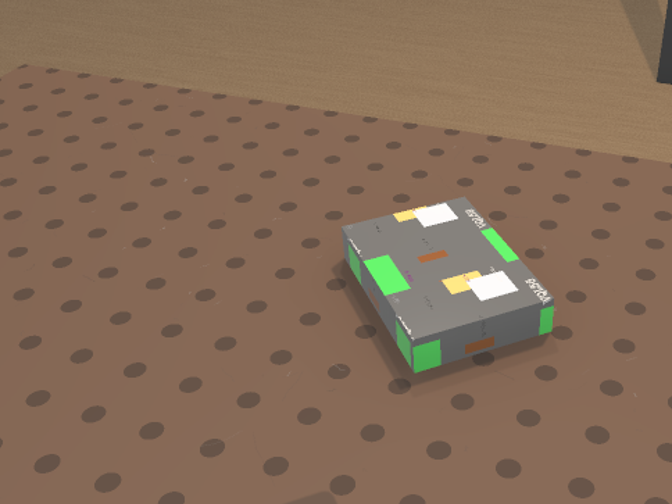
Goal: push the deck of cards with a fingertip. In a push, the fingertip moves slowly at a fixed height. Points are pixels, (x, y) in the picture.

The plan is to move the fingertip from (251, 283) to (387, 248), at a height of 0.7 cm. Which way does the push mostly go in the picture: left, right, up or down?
right

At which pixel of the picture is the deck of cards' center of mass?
(441, 276)

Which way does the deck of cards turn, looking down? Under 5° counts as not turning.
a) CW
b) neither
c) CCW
a
